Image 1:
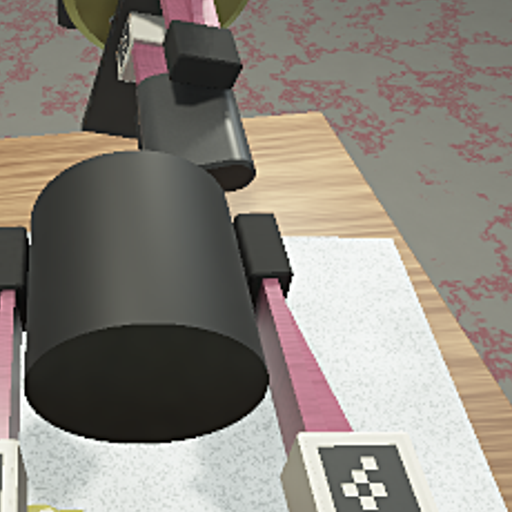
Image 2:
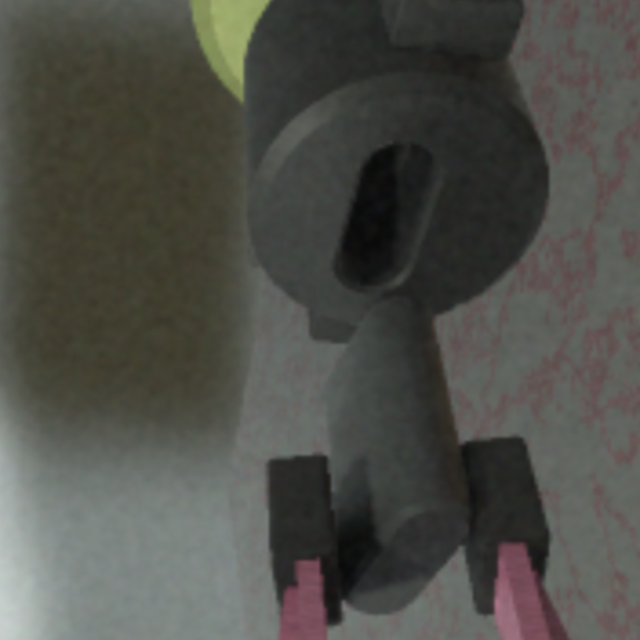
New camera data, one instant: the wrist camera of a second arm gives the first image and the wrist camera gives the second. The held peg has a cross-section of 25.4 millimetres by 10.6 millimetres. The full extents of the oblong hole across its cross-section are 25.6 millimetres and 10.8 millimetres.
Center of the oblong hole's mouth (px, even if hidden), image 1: [129, 212]
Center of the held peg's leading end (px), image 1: [201, 184]
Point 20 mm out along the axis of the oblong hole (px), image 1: [124, 154]
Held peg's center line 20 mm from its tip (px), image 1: [190, 130]
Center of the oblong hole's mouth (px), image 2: [386, 221]
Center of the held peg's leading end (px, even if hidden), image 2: [375, 354]
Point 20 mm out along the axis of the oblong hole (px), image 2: [402, 306]
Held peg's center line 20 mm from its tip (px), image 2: [389, 448]
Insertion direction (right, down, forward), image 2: [0.02, -0.74, 0.67]
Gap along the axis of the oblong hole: 0.0100 m
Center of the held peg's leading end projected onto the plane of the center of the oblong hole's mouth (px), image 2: [369, 313]
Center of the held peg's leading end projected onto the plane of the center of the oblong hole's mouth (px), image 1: [207, 214]
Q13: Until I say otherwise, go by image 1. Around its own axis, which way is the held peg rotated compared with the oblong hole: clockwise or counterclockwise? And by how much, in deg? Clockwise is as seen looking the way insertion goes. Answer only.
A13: Clockwise, 11 deg
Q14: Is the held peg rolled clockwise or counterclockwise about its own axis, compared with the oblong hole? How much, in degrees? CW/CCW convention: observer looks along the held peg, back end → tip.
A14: Clockwise, 11 deg
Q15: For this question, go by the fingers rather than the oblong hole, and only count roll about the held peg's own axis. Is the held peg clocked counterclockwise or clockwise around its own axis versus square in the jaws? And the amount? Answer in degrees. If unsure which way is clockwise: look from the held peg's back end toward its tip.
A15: Clockwise, 27 deg
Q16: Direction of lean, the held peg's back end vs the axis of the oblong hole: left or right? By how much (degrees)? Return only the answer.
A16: 0 deg
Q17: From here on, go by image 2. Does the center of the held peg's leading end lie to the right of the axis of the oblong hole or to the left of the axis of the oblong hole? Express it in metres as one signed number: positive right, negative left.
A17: -0.0049
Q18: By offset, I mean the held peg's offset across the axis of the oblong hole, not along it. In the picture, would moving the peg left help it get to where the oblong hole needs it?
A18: No
